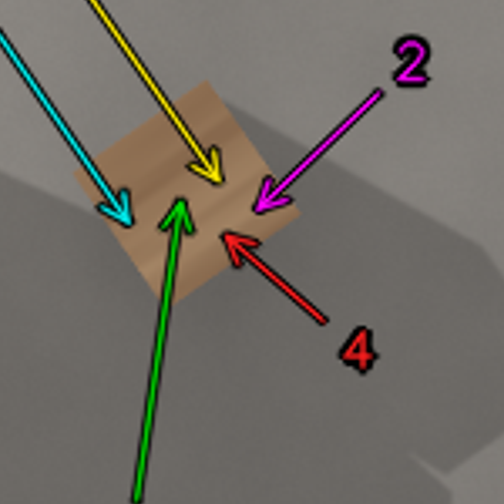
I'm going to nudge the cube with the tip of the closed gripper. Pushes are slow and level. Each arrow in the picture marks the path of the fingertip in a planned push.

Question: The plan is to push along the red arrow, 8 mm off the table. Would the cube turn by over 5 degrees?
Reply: No
